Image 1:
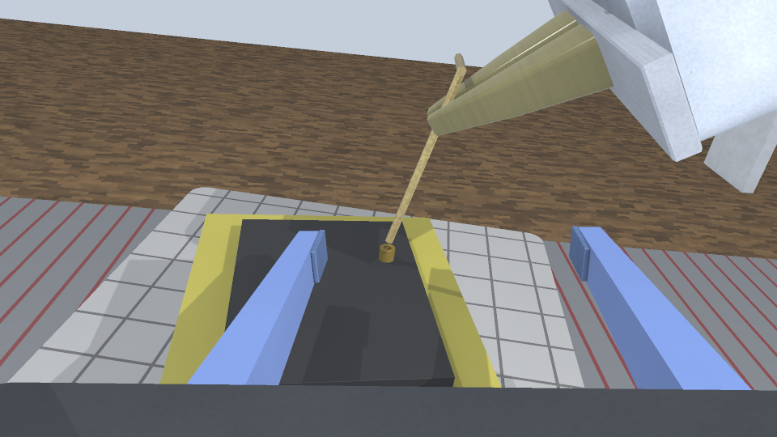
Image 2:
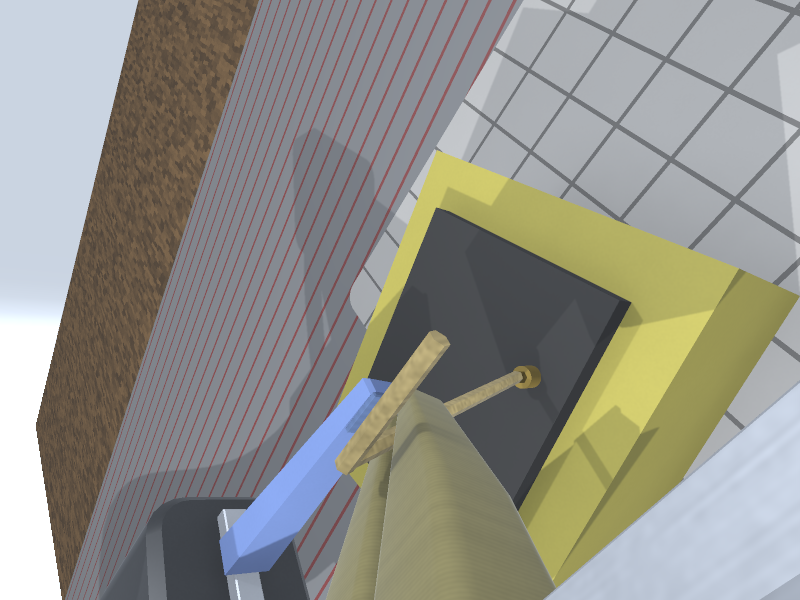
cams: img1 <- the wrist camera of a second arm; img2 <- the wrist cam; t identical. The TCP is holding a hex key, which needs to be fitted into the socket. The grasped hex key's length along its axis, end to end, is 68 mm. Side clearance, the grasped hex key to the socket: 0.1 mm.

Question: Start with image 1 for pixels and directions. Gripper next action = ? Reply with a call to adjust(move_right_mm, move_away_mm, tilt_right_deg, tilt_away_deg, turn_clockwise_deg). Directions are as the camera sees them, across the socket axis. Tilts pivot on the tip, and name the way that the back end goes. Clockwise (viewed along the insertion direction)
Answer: adjust(-0.1, -0.5, -14, -3, -14)
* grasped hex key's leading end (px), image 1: (388, 241)
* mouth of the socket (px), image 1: (387, 247)
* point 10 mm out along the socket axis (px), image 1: (390, 224)
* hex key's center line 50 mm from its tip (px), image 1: (441, 118)
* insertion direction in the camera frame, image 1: [-0.10, 0.87, 0.49]
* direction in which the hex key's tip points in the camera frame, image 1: [-0.34, 0.83, 0.44]
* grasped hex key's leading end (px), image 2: (517, 376)
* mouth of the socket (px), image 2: (521, 377)
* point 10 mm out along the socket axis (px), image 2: (498, 378)
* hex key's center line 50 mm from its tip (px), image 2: (411, 428)
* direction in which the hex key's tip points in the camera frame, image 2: [0.55, -0.05, 0.84]
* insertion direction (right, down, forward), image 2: [0.71, 0.07, 0.70]
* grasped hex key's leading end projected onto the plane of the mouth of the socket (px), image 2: (522, 376)
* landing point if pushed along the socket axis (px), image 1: (388, 247)
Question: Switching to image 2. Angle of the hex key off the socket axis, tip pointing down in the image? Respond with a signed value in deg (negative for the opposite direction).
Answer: -9
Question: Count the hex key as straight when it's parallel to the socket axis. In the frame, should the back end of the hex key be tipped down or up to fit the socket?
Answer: up
